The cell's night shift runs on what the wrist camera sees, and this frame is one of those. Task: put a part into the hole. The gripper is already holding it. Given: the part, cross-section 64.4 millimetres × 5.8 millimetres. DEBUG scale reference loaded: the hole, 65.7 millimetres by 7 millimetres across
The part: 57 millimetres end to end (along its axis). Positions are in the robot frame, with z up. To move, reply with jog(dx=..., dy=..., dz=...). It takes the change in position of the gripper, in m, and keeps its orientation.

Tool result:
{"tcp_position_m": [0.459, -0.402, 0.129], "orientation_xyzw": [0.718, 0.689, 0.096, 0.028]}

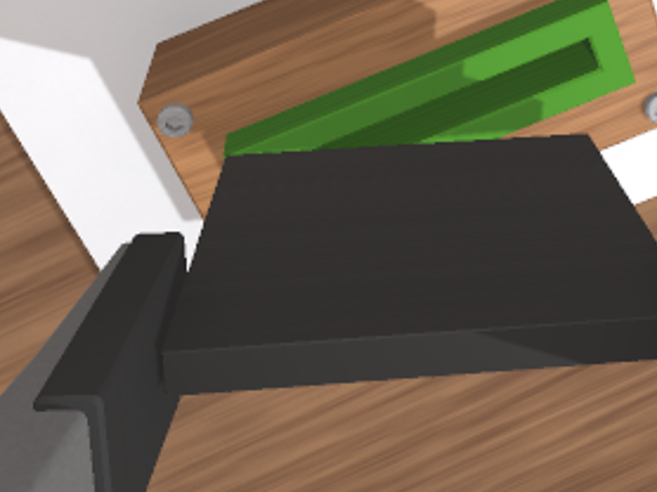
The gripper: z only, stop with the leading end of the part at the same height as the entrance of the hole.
jog(dx=0.000, dy=0.000, dz=-0.010)
